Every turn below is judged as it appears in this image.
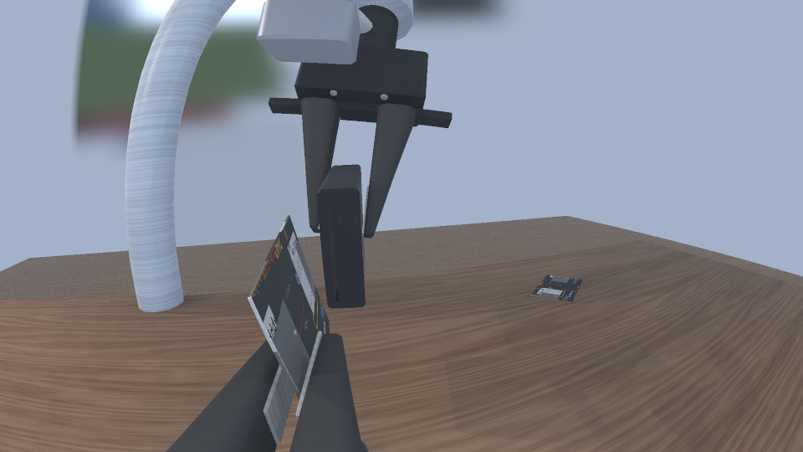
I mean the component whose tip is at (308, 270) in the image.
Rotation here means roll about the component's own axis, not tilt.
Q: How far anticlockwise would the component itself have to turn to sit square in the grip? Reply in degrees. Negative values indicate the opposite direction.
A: -16
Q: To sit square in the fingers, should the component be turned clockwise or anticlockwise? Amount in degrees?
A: Clockwise, 16 degrees
